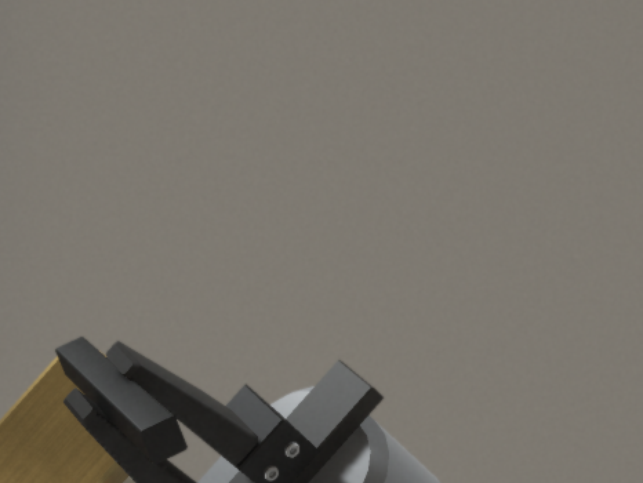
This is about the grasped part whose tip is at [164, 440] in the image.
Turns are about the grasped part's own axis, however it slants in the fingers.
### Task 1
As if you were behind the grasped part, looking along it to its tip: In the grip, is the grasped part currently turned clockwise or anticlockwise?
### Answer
anticlockwise
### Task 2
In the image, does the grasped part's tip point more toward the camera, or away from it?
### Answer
toward
